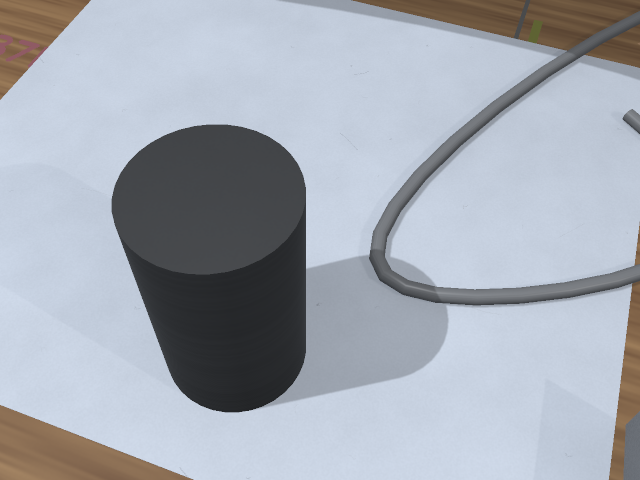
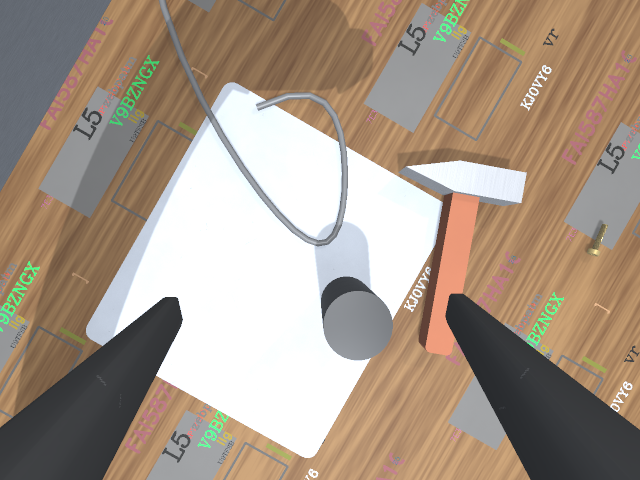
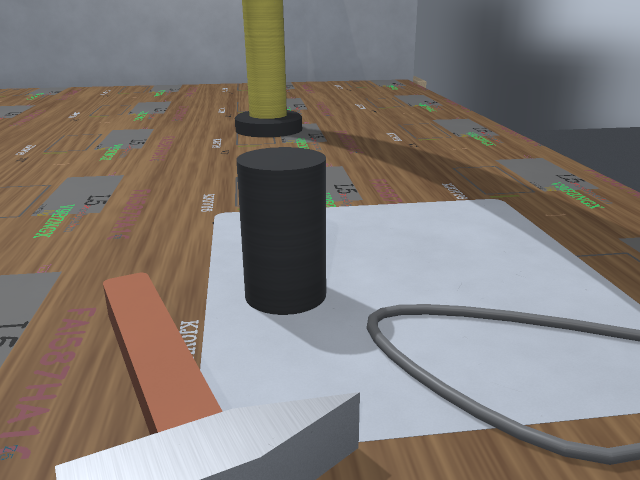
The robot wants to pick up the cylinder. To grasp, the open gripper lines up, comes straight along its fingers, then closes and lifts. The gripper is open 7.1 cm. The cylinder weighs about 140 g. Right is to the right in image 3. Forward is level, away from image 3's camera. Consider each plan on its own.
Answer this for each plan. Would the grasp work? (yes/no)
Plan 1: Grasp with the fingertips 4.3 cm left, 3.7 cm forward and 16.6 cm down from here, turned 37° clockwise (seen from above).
no
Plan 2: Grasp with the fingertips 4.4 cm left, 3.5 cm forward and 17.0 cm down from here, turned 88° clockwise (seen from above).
no
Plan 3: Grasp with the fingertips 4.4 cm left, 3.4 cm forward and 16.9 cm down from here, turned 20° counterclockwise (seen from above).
no
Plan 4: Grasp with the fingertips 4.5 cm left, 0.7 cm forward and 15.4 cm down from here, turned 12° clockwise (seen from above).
yes
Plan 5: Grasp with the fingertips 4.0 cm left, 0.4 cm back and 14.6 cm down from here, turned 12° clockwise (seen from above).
no
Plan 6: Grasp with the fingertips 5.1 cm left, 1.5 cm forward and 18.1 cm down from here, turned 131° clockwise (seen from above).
yes
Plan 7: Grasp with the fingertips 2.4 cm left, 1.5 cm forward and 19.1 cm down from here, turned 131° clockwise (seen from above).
no
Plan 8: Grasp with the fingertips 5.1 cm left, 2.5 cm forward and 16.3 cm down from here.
yes
